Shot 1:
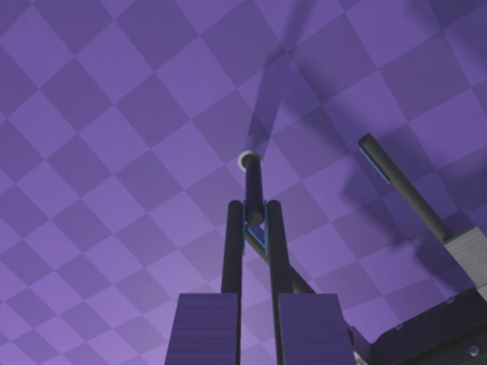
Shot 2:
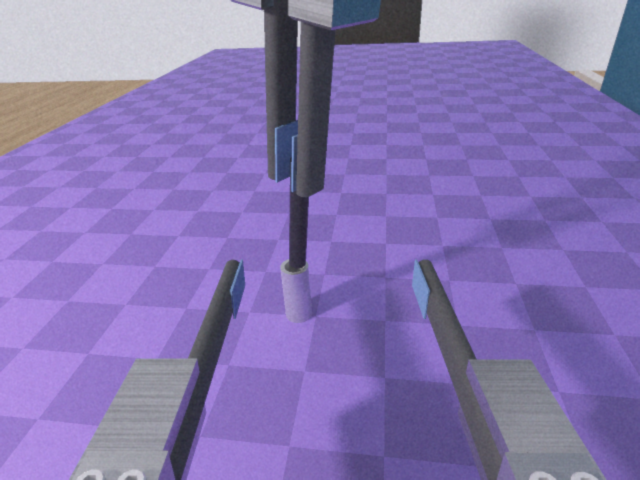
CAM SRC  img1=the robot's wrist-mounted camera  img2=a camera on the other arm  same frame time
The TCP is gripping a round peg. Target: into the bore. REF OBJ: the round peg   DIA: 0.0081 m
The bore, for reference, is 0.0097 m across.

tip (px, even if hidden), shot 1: (253, 163)
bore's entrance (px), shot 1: (250, 162)
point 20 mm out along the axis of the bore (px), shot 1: (244, 178)
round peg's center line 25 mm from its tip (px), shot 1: (253, 185)
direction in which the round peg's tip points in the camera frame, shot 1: [0.01, -0.45, 0.89]
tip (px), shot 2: (297, 263)
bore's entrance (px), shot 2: (294, 266)
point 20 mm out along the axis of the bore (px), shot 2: (290, 230)
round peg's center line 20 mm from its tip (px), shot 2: (298, 229)
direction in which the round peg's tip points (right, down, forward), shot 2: [-0.05, 0.77, 0.63]
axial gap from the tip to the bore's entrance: 2.4 mm
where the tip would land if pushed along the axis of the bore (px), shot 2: (297, 267)
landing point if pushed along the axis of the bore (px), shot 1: (253, 162)

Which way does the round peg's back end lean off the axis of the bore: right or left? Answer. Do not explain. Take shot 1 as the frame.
right
